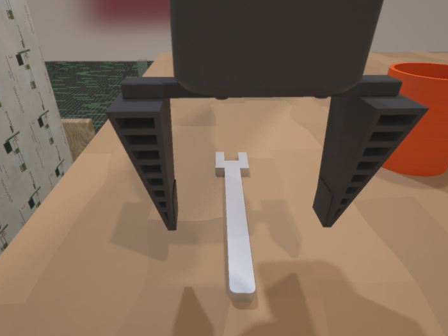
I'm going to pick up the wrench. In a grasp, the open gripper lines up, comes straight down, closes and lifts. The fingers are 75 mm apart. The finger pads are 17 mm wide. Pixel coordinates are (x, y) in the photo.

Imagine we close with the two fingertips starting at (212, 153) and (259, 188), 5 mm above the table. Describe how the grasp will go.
It's held firmly, and lifts cleanly.
